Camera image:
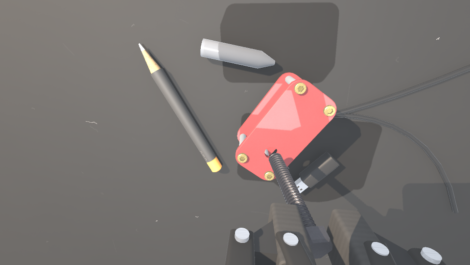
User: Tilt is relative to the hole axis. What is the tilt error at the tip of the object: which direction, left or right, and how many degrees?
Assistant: Left, 6.8°
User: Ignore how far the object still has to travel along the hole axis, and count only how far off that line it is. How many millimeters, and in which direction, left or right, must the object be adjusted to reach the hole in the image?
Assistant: 1 mm, left
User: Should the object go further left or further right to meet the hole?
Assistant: left
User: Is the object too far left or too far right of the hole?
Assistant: right
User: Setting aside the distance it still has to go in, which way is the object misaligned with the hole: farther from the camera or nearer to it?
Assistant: Nearer
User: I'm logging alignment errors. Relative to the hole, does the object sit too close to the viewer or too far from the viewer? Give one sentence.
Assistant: It sits too close to the viewer.
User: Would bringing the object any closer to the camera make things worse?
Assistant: Yes
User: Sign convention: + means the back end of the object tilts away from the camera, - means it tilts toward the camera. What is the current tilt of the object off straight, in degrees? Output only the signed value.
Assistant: +13.5
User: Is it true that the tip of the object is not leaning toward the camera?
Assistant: No
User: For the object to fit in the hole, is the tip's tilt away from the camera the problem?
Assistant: No
